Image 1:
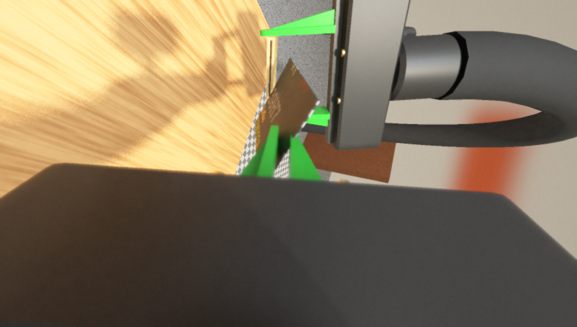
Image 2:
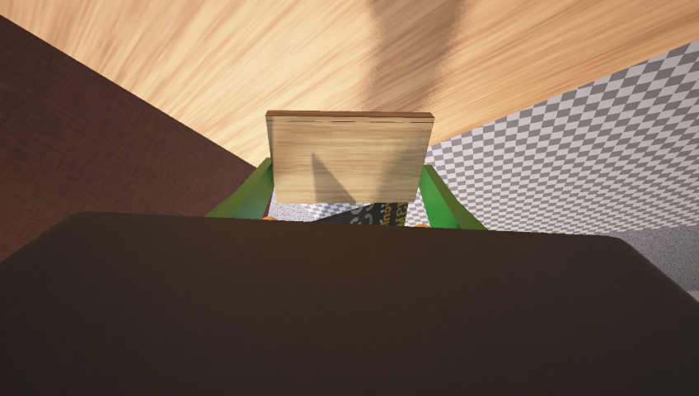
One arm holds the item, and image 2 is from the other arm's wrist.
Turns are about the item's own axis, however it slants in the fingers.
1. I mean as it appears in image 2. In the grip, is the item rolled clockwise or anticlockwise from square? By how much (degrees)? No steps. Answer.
Anticlockwise, 26 degrees
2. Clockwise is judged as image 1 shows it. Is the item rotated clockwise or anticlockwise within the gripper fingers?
Clockwise
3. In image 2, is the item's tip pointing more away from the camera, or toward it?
Toward
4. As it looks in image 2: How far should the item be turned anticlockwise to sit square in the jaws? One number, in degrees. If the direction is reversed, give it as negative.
-26
